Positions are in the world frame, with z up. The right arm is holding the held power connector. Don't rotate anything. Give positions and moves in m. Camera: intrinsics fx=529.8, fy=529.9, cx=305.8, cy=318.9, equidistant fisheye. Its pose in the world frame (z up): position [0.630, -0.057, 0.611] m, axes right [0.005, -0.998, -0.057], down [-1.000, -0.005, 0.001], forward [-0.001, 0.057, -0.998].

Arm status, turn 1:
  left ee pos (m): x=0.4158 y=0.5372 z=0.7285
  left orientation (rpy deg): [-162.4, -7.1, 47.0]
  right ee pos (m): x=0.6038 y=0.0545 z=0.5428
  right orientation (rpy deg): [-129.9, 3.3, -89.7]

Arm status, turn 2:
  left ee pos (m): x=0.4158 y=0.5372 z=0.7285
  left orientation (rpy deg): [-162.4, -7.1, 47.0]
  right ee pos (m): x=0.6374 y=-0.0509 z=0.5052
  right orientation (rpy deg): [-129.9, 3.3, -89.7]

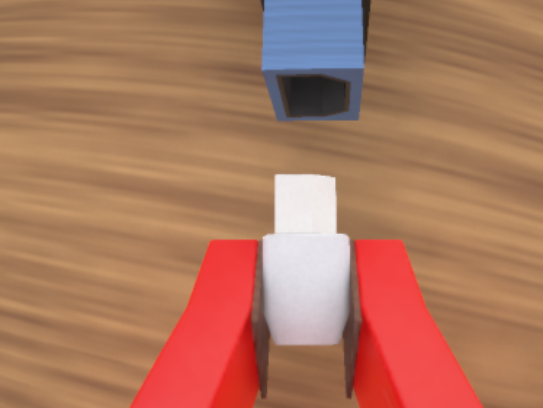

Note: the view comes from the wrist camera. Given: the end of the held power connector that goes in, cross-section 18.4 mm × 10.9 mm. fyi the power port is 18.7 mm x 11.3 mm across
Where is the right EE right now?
x=0.6374 y=-0.0509 z=0.5052
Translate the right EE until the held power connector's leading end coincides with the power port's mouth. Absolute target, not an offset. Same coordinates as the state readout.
x=0.6534 y=-0.0531 z=0.5110
